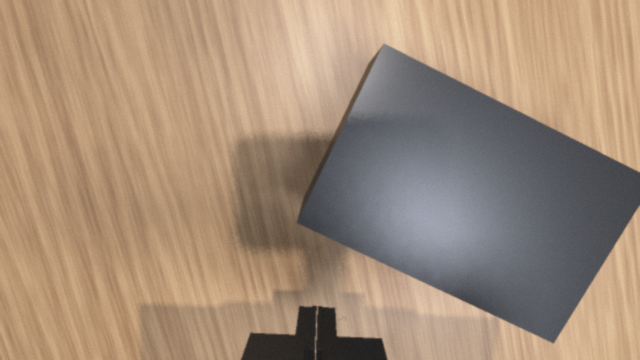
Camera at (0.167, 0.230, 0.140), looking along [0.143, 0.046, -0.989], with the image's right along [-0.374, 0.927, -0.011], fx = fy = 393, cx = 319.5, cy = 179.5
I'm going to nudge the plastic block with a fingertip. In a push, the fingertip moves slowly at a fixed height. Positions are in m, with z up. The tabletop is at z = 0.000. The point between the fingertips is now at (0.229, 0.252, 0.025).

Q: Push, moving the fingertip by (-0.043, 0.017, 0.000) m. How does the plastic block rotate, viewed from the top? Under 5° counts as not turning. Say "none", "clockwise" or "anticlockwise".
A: none

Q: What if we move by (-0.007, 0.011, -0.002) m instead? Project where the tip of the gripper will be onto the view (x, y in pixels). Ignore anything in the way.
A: (357, 320)
